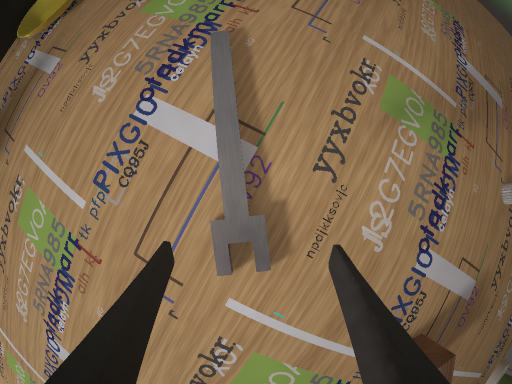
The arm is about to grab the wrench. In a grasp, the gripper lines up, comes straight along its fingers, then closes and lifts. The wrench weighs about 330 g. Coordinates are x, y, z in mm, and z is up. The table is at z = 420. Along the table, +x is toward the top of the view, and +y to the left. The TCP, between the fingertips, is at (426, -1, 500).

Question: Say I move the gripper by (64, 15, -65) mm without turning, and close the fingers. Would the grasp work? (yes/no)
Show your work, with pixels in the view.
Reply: Open fingertips: (186, 147) and (277, 148)
Their height above the table: 15 mm
Way in: clear.
Between the pads: nothing. They close 1 mm short of it.
Answer: no

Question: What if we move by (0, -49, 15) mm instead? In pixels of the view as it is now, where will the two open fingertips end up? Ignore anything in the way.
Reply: (301, 260) and (441, 248)

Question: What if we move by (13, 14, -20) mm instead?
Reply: (159, 219) and (289, 223)

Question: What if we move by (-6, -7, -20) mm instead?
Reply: (200, 258) and (331, 259)
